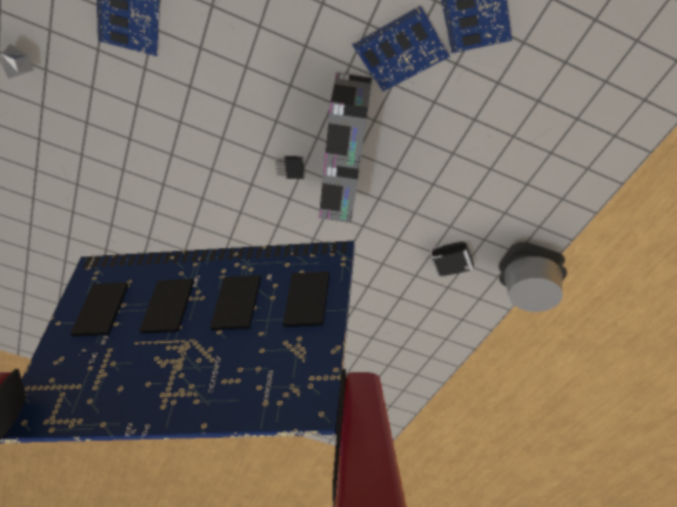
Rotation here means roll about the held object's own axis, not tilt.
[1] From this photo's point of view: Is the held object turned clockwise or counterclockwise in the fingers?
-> counterclockwise
